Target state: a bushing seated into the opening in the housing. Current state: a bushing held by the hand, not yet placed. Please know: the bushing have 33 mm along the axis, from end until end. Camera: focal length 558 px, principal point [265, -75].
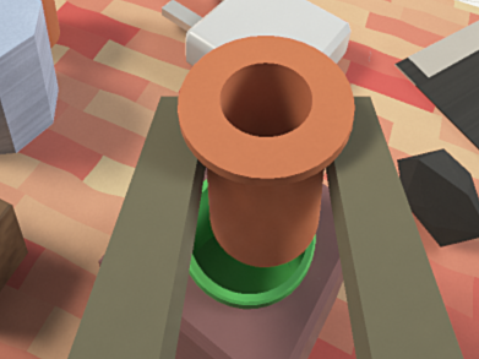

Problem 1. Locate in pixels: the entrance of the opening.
[248, 227]
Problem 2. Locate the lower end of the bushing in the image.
[264, 209]
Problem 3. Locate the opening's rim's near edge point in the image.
[237, 293]
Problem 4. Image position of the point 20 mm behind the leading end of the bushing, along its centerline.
[265, 146]
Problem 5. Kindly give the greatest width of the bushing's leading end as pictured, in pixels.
109
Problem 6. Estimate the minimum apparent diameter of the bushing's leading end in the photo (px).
105
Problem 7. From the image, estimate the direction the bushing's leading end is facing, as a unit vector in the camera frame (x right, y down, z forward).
[-0.01, 0.84, 0.54]
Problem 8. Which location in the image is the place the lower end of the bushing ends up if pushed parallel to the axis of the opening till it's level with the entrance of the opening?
[261, 228]
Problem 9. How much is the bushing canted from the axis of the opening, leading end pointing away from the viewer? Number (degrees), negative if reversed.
-2
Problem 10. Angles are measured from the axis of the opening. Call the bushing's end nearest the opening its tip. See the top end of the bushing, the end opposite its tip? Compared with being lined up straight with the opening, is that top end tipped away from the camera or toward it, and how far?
Away from the camera, 2 degrees.
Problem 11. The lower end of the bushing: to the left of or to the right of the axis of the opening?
Right
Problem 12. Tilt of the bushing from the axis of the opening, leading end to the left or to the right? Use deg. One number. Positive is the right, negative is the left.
5
